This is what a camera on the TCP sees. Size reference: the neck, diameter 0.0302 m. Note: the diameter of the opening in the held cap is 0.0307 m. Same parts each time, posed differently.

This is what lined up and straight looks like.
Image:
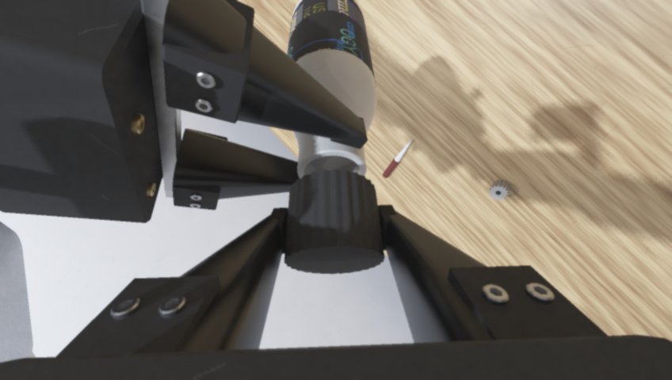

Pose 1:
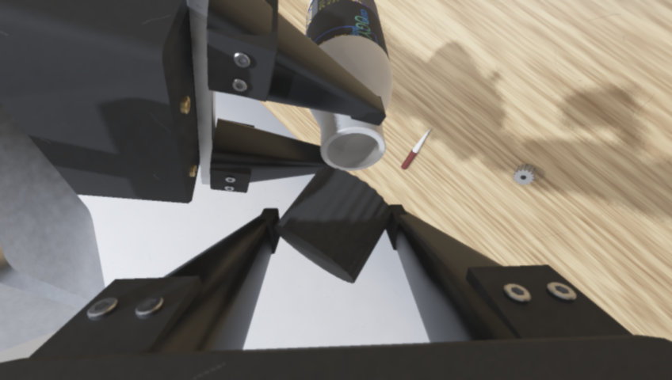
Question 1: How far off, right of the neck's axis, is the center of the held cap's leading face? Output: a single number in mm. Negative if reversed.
-2.0
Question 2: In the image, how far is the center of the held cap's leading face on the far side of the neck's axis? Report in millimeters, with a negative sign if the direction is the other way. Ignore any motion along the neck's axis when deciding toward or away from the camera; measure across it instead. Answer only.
-0.5
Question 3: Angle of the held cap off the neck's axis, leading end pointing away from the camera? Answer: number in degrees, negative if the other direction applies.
0
